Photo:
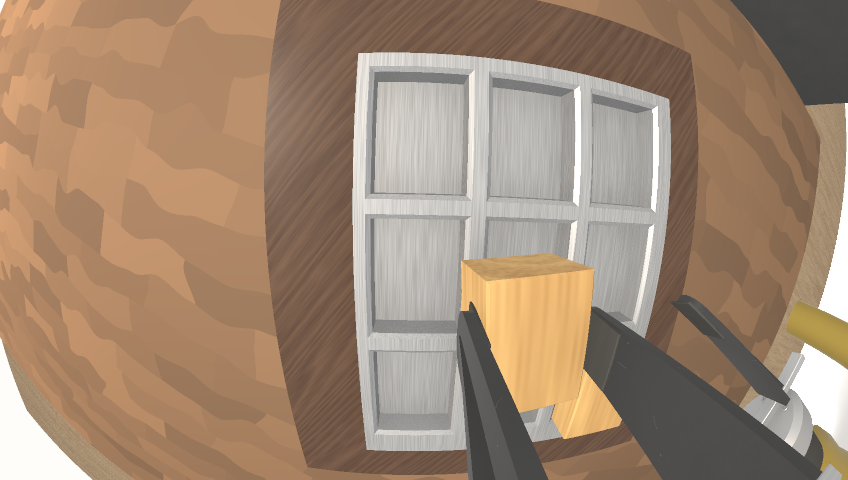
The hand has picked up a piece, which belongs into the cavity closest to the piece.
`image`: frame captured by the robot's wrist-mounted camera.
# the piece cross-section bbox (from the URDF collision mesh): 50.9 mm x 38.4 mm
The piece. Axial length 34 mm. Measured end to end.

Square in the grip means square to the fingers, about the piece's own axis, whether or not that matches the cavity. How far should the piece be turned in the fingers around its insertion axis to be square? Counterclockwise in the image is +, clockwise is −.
-4.2°
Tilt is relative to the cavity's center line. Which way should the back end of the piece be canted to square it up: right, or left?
It should be canted left.
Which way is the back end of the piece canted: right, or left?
It's canted right.
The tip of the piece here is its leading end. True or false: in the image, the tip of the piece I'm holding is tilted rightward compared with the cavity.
False
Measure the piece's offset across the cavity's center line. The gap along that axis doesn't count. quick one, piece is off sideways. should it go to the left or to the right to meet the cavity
to the right
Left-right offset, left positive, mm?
13 mm
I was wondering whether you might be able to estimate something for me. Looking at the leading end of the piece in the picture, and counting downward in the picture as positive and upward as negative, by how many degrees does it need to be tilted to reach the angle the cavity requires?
-3.2°
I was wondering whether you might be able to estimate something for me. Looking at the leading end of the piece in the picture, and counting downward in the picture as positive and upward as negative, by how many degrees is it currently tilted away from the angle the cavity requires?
+3.2°
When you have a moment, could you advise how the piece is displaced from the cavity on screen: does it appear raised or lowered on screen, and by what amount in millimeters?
Lowered, 12 mm
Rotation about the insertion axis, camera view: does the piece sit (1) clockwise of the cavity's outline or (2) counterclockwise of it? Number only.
2
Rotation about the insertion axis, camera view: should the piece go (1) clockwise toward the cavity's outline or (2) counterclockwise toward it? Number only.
1
